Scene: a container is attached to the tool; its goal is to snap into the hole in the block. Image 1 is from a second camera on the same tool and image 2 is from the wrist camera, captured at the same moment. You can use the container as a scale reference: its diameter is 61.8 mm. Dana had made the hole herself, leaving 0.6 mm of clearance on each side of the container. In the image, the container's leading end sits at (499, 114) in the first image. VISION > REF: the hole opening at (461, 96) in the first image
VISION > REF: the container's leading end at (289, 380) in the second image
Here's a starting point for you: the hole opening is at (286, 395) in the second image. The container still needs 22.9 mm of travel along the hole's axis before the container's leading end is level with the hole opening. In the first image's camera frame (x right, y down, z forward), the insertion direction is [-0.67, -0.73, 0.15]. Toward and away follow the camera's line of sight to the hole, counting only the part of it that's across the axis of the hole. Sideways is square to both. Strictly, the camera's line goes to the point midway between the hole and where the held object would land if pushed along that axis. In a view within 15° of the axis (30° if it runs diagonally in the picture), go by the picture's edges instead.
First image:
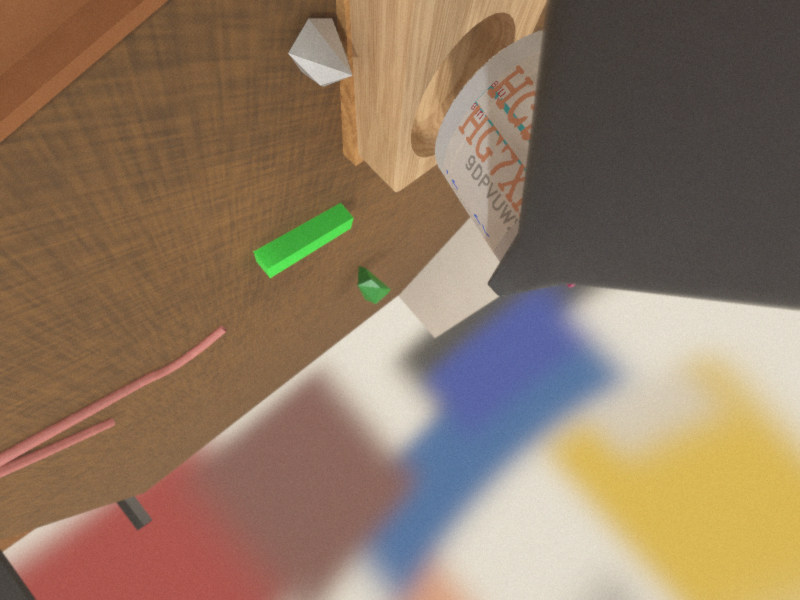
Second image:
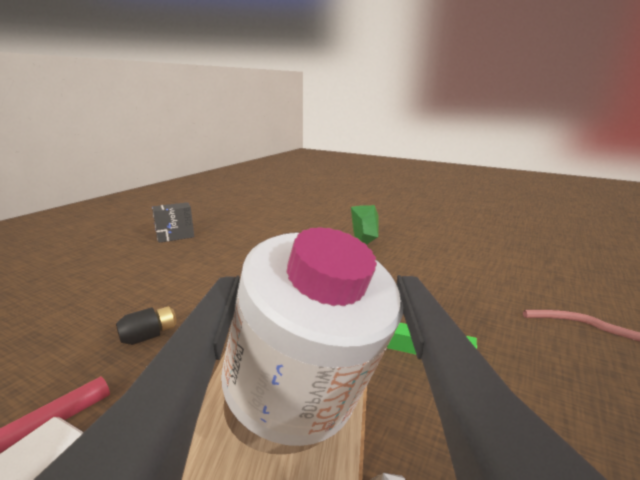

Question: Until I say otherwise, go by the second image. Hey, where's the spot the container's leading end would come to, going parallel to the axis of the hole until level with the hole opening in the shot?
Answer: (291, 414)

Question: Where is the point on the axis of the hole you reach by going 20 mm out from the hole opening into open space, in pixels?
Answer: (284, 367)

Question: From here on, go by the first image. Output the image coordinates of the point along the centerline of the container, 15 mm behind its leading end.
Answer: (519, 140)

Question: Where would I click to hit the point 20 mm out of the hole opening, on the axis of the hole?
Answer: (492, 125)

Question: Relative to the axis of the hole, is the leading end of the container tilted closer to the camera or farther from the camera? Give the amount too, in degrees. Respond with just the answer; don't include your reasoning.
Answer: farther, 14 deg

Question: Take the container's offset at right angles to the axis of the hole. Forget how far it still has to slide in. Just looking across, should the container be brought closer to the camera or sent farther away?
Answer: farther away

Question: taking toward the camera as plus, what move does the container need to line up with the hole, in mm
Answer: -11 mm

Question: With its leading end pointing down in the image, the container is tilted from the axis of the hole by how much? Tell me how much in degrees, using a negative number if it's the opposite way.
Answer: -8

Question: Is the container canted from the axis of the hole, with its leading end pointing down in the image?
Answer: no

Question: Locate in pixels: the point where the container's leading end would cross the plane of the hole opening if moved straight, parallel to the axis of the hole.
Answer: (460, 79)

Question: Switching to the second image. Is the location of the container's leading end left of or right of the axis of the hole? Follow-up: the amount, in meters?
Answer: right, 0.002 m

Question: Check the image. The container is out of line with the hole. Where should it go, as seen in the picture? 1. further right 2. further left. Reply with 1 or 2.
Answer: 2

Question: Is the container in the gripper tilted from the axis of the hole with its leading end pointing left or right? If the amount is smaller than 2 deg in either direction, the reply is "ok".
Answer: left
